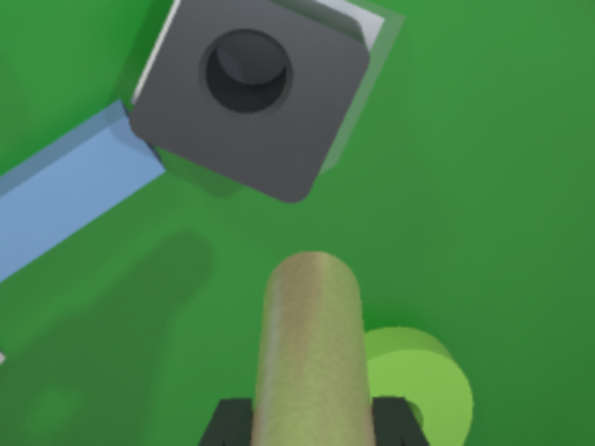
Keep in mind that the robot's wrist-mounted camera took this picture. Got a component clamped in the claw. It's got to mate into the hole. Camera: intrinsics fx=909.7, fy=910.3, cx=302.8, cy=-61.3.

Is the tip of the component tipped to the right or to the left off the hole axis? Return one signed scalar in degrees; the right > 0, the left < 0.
-0.4
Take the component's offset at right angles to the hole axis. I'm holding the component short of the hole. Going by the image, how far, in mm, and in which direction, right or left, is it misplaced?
17 mm, right
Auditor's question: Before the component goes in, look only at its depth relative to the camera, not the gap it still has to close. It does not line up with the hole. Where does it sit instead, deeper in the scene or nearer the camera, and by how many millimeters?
Deeper in the scene, 30 mm
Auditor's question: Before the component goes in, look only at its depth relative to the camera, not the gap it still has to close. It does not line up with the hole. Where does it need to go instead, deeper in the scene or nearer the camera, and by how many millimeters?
Nearer the camera, 30 mm
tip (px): (312, 296)
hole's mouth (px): (245, 75)
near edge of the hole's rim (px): (249, 35)
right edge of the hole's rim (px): (286, 80)
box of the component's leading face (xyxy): [264, 251, 359, 340]
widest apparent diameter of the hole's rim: 82 px
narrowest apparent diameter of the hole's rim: 80 px
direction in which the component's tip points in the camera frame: [0.01, -0.13, 0.99]
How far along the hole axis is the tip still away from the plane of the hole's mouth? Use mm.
Can't tell exactly when looking along the axis: probably 22 to 42 mm. A side view would help.
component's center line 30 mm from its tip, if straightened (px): (312, 400)
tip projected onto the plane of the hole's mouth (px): (312, 224)
